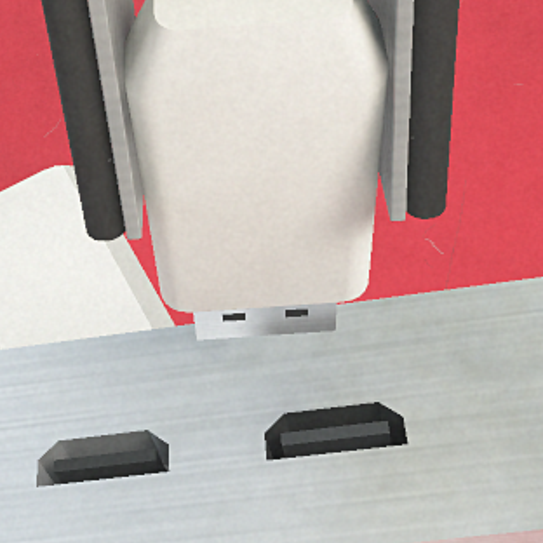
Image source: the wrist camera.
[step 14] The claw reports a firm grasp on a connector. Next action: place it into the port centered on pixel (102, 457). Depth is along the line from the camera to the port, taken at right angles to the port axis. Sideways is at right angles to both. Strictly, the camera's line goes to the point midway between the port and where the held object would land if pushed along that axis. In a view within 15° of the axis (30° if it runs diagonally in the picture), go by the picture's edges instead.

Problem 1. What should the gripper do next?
Tilt the connector's top 6.5° left and 3.0° farther from the camera, pivoting on its tip. Shift the connector 21.2 mm left and 1.4 mm closer to the camera. Then slide it straight in.
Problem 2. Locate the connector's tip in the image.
(264, 317)
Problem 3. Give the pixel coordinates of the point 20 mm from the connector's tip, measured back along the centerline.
(259, 201)
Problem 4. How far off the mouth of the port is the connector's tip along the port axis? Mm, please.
9.9 mm
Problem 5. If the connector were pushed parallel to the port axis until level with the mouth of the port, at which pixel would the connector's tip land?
(277, 364)
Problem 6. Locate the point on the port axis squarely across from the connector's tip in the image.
(77, 415)
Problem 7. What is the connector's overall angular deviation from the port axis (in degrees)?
7.2
